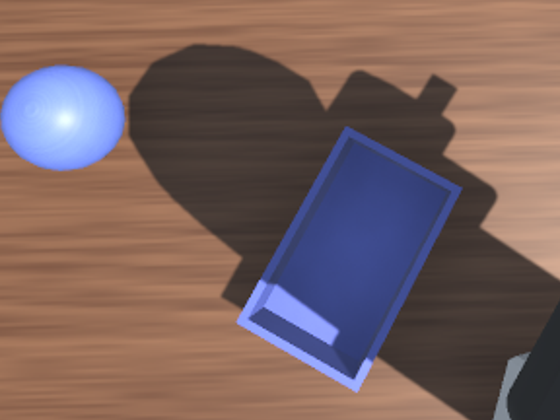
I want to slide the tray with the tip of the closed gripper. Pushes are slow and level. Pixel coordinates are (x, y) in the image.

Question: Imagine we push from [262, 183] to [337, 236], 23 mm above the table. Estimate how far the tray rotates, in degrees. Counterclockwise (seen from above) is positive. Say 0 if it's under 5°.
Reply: 0
